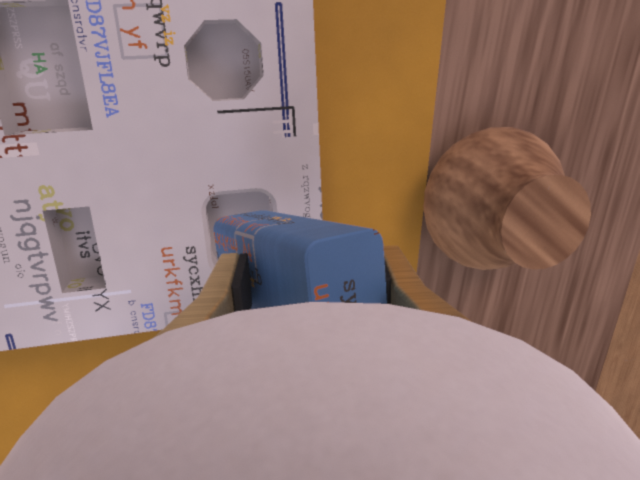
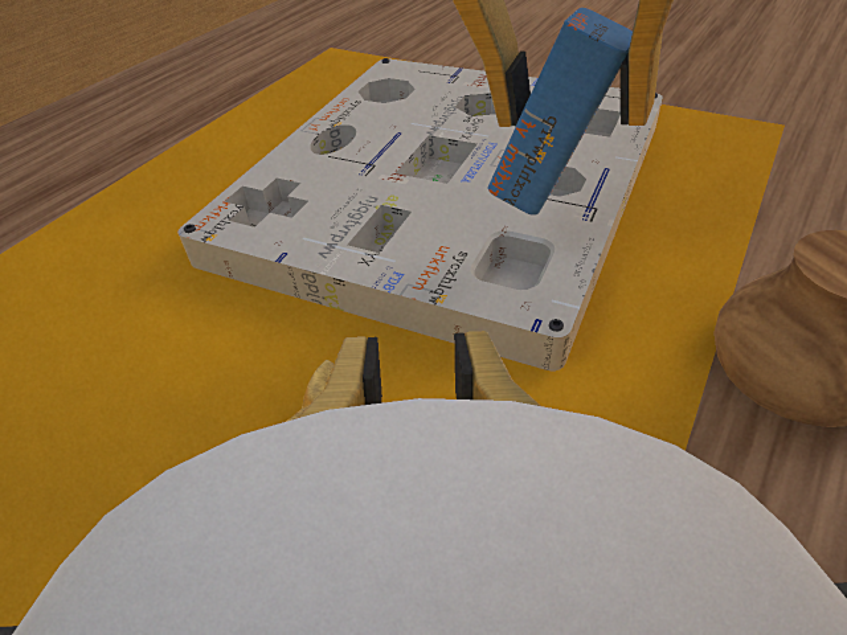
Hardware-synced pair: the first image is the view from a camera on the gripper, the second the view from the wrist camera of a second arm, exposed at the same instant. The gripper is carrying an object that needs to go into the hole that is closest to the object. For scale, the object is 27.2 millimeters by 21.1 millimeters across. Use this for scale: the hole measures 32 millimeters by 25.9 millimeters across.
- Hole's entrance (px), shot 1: (242, 233)
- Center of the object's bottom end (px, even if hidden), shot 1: (247, 253)
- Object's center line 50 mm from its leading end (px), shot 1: (324, 283)
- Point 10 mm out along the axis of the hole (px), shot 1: (243, 241)
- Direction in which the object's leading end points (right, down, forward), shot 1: [-0.50, -0.13, 0.86]
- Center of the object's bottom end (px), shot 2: (520, 190)
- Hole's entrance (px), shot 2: (513, 258)
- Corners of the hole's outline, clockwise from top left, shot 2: (496, 230), (554, 243), (531, 290), (469, 275)
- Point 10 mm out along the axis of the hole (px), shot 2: (514, 239)
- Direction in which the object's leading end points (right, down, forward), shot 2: [-0.31, 0.66, 0.69]
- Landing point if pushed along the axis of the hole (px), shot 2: (515, 255)
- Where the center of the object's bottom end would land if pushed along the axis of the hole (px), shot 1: (242, 227)
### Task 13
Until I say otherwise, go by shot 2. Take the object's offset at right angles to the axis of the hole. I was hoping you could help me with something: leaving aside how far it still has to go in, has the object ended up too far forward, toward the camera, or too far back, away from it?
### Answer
back
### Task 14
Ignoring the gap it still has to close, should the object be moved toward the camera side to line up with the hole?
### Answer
Yes
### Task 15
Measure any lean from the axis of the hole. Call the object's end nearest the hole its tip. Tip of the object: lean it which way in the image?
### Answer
Right
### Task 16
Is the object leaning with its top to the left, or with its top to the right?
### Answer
Top to the right
